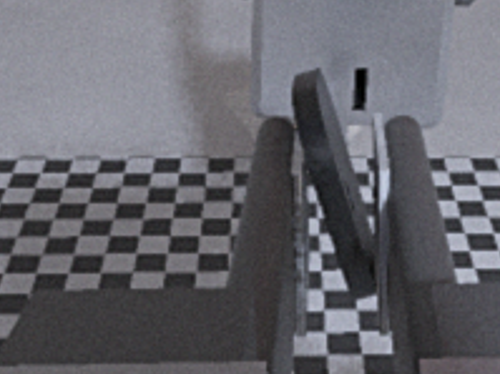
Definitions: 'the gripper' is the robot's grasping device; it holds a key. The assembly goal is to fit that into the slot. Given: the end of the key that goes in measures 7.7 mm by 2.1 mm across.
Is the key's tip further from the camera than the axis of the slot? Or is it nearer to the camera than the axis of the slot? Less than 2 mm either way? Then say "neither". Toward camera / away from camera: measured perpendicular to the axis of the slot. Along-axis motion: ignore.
neither
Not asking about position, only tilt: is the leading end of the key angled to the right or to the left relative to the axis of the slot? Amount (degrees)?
Left, 1 deg
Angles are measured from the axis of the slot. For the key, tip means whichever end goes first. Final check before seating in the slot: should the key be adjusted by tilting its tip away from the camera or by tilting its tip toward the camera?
It should be adjusted by tilting its tip 12° toward the camera.
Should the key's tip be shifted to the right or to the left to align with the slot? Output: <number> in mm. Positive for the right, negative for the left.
3.9
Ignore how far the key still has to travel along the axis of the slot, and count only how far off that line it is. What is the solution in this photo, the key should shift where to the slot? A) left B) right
B
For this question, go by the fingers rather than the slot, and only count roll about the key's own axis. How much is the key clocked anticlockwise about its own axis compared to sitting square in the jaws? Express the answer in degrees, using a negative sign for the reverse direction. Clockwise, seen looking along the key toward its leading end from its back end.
16
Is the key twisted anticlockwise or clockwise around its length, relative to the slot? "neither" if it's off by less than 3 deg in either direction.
Anticlockwise
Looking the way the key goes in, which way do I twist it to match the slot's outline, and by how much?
Clockwise, 20°
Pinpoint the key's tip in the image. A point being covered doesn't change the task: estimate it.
(336, 101)
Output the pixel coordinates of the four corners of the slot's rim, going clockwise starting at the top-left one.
(355, 67), (368, 68), (365, 111), (352, 110)
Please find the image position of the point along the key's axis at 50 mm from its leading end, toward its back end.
(337, 191)
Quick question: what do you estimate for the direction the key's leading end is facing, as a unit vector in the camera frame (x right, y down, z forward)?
[-0.02, -0.25, 0.97]
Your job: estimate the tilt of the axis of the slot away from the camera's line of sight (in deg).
23 deg
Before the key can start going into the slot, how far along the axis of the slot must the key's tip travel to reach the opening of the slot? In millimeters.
6.1 mm
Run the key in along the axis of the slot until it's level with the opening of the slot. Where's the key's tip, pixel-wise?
(337, 86)
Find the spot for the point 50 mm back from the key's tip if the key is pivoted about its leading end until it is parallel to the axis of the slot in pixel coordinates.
(330, 270)
